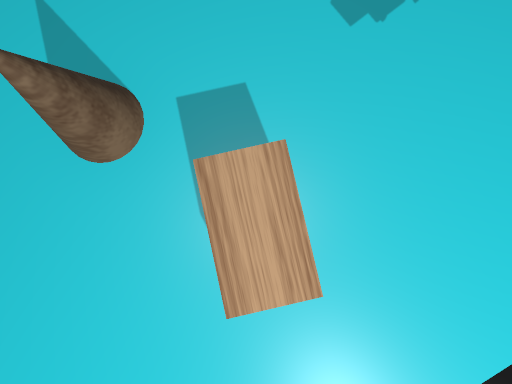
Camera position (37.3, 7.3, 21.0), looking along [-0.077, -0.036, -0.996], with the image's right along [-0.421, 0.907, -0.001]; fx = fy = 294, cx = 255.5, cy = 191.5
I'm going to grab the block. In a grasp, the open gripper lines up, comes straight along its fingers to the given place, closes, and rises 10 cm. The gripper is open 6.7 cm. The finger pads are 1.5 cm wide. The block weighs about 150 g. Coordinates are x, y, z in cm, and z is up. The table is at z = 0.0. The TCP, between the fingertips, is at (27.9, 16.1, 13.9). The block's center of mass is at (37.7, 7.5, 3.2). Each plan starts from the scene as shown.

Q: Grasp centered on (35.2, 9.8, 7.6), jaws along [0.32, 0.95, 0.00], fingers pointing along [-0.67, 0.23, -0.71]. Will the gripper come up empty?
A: Yes.

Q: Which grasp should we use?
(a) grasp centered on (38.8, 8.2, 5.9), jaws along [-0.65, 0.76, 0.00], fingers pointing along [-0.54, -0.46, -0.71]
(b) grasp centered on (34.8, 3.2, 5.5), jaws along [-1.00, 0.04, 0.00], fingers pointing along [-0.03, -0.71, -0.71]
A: (a)
